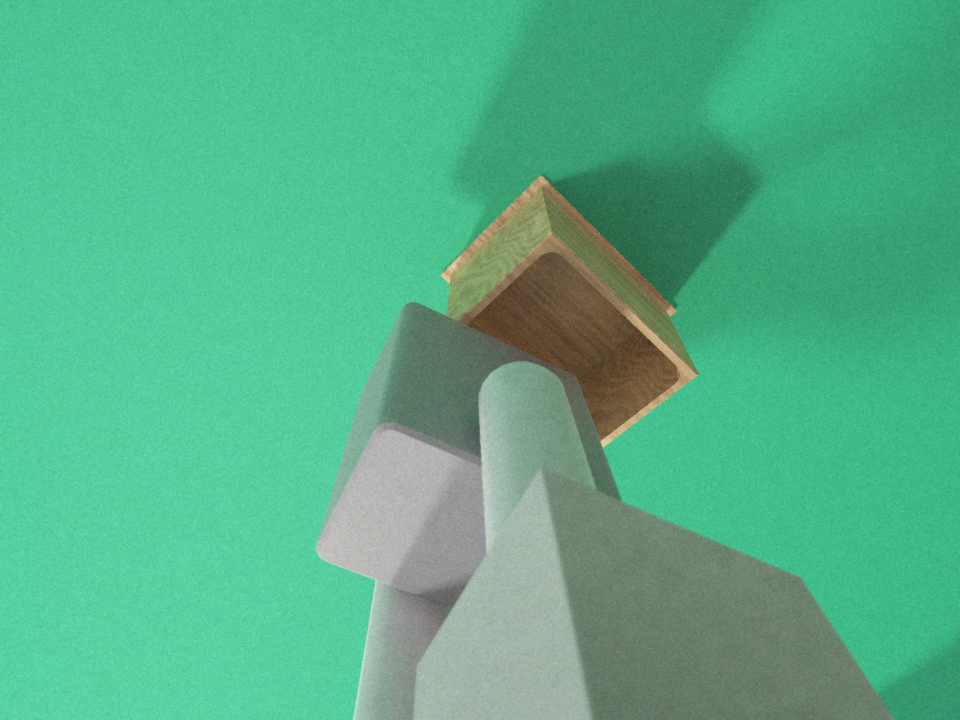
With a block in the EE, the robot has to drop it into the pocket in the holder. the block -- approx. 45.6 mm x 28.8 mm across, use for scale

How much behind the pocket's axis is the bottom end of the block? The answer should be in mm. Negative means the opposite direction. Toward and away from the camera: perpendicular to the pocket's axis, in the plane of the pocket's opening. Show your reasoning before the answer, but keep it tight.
Leading end at [469, 388], pocket at [573, 354]
Gap along the axis ≈ 1.9 mm
Pushed straight in, it lands at [469, 384]
Its miss has a component of 21.3 px away from the viewer
Scale that way ≈ 3.63 px/mm
Offset = 21.3 / 3.63 = 5.9 mm
So: 5.9

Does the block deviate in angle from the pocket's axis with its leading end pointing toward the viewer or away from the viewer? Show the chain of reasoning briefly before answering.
Leading end at [469, 388]
50 mm back along its center line: [473, 515]
If it were straight, that would be at [462, 539]
The difference has a component of 22.1 px toward the viewer
At about 4.35 px/mm, that's 22.1 / 4.35 = 5.1 mm
Its back end leans asin(5.1 / 50) = 6° that way, so its leading end points away from the viewer
So: Away

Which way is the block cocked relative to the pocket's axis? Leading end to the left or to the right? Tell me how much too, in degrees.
3 degrees left

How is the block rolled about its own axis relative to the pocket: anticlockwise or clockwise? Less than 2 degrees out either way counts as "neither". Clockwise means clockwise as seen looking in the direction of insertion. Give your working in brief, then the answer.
Across its leading end, its midline runs from [385, 351] to [550, 423]
Matched to the pocket, that would run from [400, 329] to [534, 442]
So it's rolled about 17° anticlockwise
So: Anticlockwise

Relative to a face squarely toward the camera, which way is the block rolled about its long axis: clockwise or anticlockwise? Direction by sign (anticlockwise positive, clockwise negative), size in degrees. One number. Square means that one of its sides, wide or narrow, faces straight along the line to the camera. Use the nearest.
-28
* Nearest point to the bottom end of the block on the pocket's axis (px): [574, 358]
